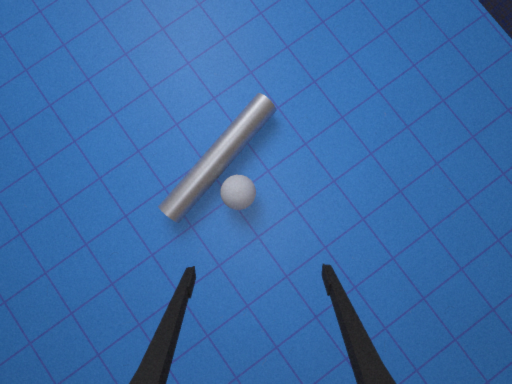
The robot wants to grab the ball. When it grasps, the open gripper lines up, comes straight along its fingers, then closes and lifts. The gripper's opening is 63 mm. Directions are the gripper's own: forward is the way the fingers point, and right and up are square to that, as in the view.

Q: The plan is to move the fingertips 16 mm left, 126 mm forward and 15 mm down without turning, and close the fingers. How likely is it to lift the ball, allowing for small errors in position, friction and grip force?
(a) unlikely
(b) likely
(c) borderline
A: b

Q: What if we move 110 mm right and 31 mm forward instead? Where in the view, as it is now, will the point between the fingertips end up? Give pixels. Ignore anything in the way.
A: (444, 233)

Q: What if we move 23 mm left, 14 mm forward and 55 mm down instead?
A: (222, 329)

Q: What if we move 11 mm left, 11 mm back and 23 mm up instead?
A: (234, 245)

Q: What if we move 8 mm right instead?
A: (274, 270)

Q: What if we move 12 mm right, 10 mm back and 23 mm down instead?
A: (284, 319)

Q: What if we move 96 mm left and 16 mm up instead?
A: (56, 247)

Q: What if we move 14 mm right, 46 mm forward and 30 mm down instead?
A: (278, 262)

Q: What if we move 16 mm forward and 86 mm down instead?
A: (260, 360)
